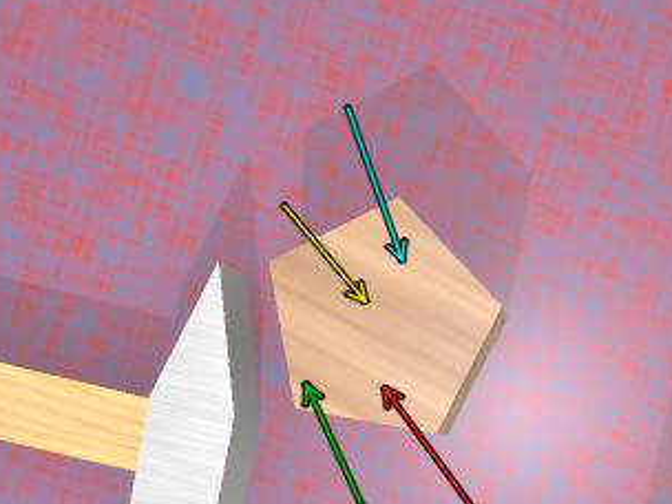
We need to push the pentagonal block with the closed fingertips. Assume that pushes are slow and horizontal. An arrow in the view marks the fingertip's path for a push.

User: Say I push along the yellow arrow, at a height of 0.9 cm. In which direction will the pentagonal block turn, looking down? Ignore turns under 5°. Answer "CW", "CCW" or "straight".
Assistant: straight
